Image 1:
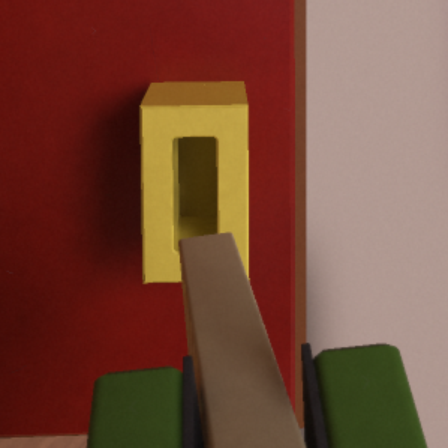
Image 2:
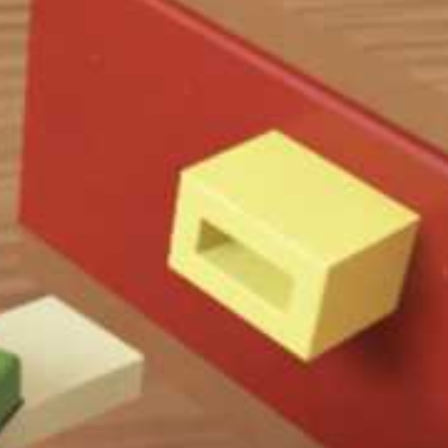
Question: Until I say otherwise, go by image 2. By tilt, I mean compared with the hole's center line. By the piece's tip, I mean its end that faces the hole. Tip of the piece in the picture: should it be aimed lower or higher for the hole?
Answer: higher
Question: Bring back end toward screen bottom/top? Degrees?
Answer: Toward screen bottom, 4°
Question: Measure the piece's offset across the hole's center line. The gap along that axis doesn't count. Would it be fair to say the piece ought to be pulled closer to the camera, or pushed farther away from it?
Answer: pushed
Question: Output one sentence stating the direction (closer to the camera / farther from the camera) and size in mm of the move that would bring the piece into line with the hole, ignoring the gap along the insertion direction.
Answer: Move it 4.0 mm farther from the camera.
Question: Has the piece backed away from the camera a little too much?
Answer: No
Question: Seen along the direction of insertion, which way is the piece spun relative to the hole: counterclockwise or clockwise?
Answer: It's spun counterclockwise.
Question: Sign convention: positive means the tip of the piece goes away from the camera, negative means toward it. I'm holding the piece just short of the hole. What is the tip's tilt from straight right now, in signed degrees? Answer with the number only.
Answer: 5
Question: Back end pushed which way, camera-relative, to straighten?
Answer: Away from the camera.
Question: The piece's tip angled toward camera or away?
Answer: away
